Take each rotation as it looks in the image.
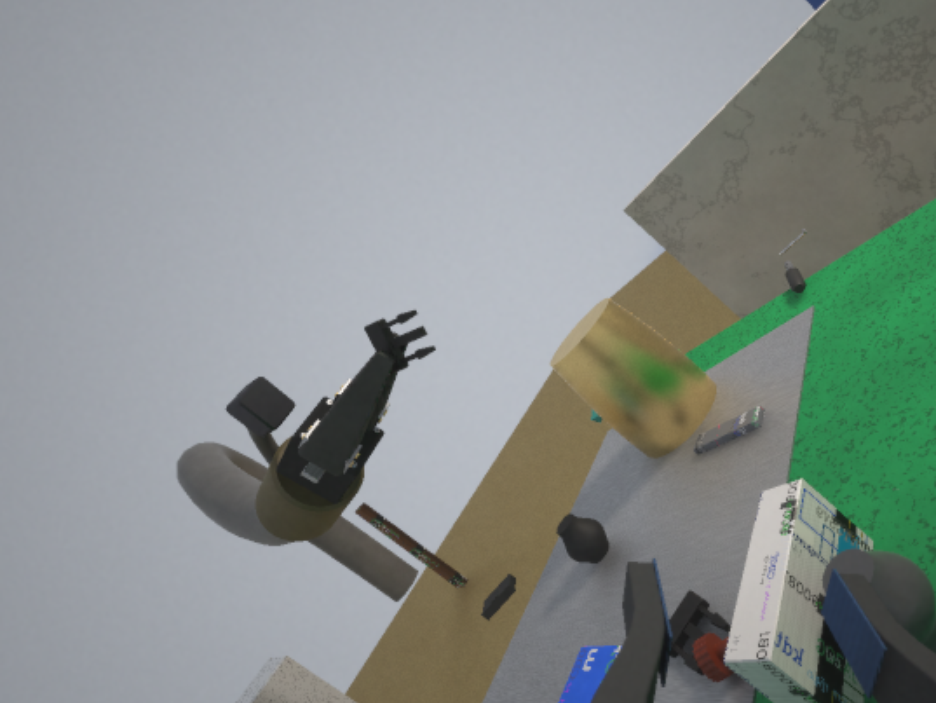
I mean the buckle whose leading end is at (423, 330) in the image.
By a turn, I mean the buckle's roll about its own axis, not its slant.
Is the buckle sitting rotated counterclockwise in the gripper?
no
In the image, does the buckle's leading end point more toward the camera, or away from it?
toward
